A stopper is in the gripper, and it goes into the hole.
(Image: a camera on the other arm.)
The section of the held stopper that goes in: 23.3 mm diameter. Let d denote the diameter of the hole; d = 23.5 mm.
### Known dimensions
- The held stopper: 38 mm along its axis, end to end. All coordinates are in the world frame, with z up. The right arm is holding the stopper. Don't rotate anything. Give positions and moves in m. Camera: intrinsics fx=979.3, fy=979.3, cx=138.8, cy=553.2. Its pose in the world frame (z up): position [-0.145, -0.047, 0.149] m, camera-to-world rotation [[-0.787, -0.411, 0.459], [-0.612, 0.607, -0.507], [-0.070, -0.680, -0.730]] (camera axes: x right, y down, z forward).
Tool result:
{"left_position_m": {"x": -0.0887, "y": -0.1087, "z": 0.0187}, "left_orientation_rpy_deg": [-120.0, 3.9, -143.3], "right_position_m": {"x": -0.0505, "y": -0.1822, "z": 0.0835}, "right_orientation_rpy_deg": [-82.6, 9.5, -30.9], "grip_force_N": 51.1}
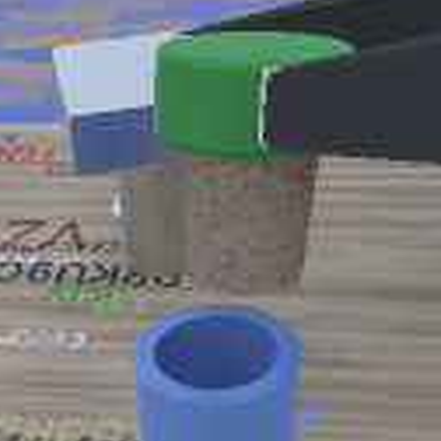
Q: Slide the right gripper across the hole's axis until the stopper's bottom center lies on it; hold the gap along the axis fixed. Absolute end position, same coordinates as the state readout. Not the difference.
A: {"x": -0.0506, "y": -0.1730, "z": 0.0835}
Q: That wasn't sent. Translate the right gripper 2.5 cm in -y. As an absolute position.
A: {"x": -0.0505, "y": -0.2072, "z": 0.0835}
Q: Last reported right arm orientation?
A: [-82.6, 9.5, -30.9]
